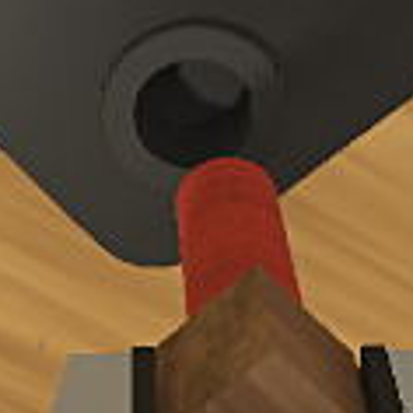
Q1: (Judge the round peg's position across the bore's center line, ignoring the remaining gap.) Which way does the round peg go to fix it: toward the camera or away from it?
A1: Toward the camera, 9.6 mm.
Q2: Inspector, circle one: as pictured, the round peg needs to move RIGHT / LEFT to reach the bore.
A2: Left
